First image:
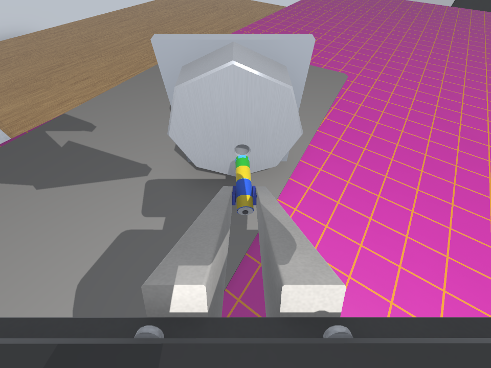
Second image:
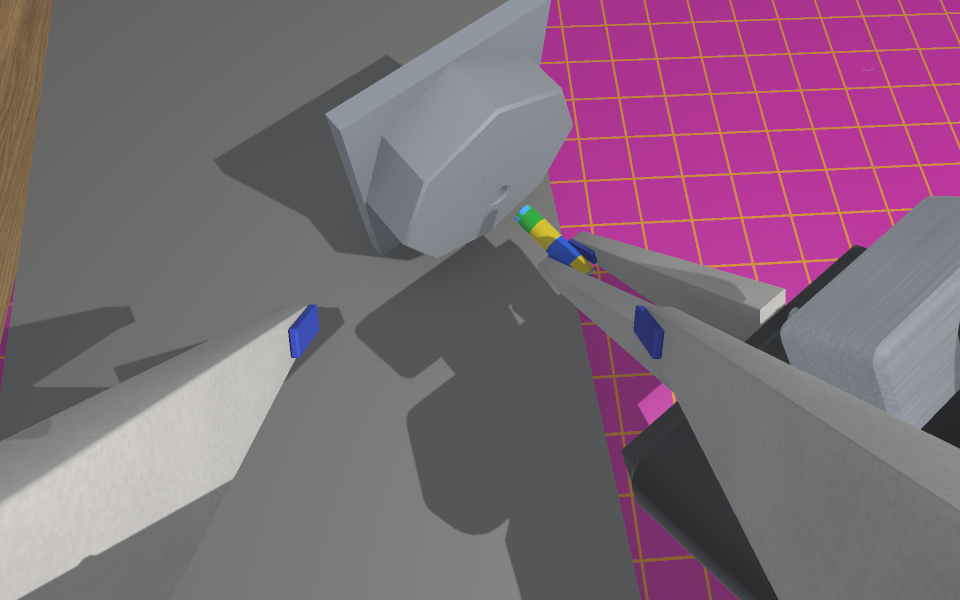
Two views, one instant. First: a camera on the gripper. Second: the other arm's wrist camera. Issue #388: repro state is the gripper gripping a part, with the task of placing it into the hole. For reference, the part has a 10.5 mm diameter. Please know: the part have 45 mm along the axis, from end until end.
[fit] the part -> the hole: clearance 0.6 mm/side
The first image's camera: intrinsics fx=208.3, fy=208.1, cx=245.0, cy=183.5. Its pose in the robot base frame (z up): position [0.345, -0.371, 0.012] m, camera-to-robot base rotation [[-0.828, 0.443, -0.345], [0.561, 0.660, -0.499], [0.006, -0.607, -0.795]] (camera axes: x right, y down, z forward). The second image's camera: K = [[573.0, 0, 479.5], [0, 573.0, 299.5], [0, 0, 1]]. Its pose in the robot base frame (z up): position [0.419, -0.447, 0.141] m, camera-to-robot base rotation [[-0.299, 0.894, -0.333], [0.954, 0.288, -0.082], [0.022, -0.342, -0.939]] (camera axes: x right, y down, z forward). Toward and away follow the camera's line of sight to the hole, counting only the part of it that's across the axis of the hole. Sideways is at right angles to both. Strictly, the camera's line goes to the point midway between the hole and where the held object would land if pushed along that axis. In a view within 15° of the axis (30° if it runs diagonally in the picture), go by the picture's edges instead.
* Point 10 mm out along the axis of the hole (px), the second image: [512, 209]
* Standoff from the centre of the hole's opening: 16.2 mm

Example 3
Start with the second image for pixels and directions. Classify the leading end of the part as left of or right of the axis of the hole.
Right

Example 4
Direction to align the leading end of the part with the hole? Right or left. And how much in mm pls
2.5 mm left
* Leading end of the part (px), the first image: [242, 159]
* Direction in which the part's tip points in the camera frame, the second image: [-0.66, -0.71, 0.24]
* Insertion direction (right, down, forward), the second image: [-0.64, -0.73, 0.25]

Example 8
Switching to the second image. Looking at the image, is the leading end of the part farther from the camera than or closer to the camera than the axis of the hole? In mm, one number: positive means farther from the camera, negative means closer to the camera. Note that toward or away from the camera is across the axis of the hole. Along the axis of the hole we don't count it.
-5.9

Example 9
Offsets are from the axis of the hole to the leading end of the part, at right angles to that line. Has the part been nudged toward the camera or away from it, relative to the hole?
Toward it

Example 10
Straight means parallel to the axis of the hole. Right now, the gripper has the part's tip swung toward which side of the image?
Left

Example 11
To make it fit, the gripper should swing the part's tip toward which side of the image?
Right
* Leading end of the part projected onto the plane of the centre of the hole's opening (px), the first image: [242, 144]
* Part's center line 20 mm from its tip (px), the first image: [243, 180]
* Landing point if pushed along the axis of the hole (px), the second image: [500, 188]
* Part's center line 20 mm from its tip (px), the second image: [551, 240]
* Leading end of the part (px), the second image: [522, 212]
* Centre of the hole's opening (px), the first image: [242, 150]
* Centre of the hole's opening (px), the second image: [499, 195]
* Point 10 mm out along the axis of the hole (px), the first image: [242, 159]

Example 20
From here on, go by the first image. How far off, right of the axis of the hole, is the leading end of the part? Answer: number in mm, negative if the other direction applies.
0.0
